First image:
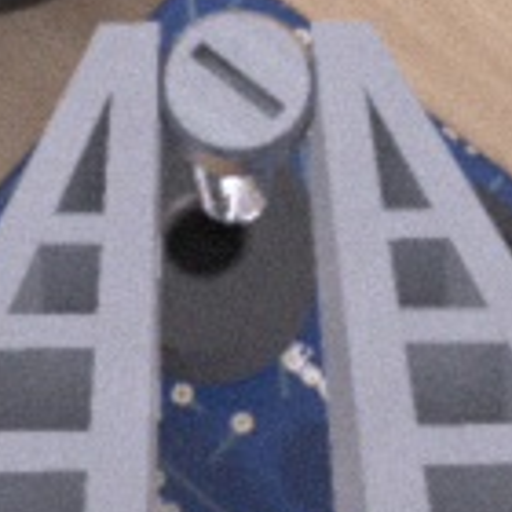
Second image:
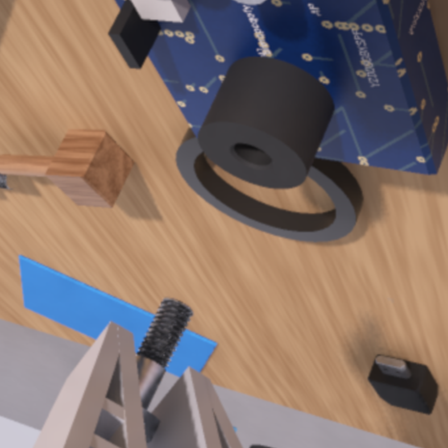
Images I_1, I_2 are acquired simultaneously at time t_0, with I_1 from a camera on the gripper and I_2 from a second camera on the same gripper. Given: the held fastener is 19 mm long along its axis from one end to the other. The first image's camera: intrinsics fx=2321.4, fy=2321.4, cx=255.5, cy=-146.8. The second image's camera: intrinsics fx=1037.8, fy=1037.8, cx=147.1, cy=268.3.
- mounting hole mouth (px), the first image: [204, 236]
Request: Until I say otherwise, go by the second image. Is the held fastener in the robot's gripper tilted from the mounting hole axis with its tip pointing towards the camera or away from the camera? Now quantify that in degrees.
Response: 2° towards
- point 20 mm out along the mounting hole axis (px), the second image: [201, 268]
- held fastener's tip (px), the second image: [178, 305]
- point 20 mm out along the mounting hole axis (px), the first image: [199, 161]
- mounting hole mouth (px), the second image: [251, 156]
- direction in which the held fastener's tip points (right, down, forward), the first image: [-0.02, 0.45, 0.89]
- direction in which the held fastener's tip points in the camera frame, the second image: [0.43, -0.86, 0.28]
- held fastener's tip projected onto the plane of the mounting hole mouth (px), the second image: [252, 141]
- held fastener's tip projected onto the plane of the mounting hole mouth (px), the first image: [235, 291]
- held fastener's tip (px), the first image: [233, 187]
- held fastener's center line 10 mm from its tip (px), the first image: [235, 135]
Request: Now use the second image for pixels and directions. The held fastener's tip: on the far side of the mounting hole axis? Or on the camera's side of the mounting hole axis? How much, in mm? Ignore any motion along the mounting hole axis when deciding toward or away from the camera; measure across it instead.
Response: 5.0 mm to the camera's side
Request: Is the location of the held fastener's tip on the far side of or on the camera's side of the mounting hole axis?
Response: camera's side
